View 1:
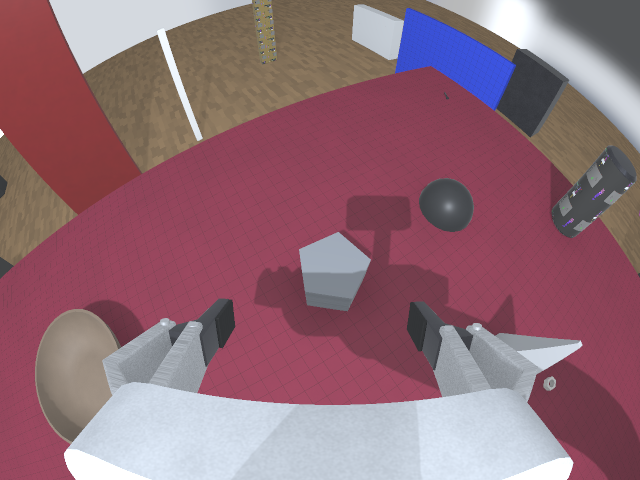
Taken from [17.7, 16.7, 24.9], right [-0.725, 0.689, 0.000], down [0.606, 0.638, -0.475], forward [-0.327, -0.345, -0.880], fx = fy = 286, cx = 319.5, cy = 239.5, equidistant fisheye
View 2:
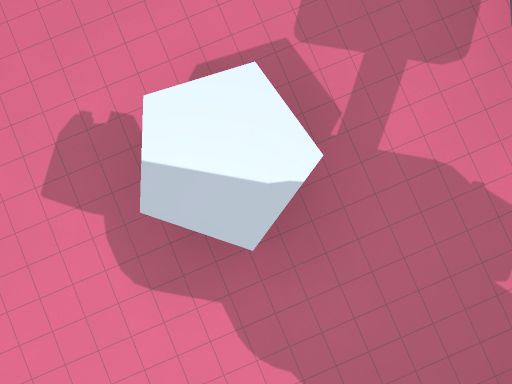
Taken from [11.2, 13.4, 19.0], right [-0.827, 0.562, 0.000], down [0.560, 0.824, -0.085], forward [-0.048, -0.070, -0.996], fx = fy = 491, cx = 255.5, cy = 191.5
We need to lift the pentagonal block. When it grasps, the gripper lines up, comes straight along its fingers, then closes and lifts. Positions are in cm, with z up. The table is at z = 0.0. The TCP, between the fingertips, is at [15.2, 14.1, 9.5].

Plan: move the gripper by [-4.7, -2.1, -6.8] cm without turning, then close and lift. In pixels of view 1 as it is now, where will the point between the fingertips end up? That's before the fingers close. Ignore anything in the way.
[344, 279]

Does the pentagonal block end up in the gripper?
Yes.

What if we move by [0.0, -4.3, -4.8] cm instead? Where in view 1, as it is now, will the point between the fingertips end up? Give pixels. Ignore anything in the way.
[281, 290]

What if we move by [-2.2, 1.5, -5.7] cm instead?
[356, 327]
